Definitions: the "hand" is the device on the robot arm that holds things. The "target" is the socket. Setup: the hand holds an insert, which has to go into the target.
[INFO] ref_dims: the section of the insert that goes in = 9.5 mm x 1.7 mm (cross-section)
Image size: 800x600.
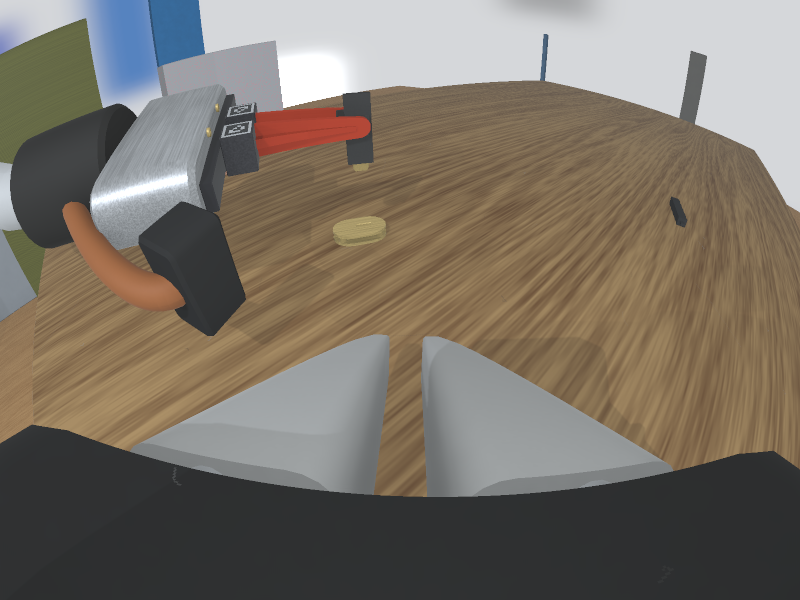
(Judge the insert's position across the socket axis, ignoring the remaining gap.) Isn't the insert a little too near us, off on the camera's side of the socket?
Yes
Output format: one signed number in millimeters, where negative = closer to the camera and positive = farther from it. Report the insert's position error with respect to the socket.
-4.4
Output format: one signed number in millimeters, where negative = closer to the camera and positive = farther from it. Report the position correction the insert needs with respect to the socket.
4.4
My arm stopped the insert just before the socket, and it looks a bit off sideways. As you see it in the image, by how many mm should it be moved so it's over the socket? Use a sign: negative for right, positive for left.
+1.0 mm
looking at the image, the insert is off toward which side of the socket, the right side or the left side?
the right side
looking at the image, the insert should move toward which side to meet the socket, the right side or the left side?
the left side
